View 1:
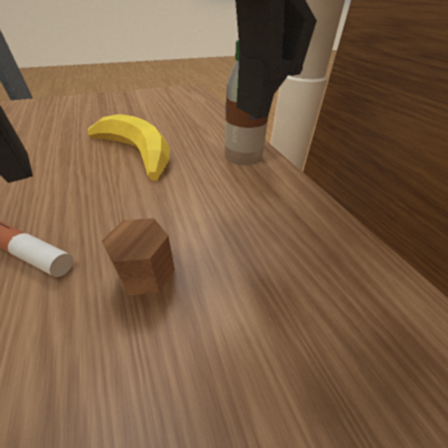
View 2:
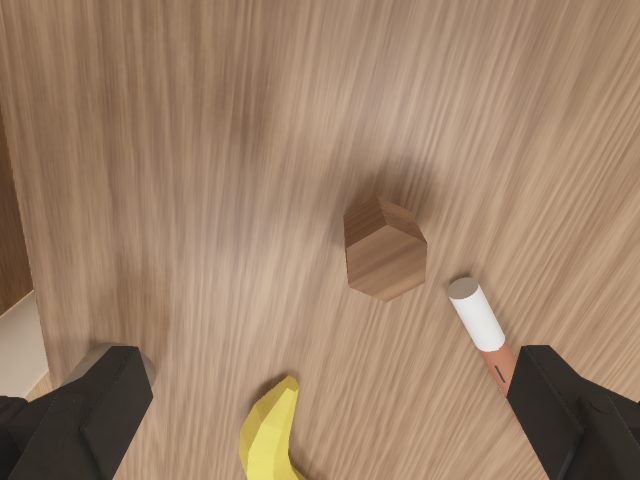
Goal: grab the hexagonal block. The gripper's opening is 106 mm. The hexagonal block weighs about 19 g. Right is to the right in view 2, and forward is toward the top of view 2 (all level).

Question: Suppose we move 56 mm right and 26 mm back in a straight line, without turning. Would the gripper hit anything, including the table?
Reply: No
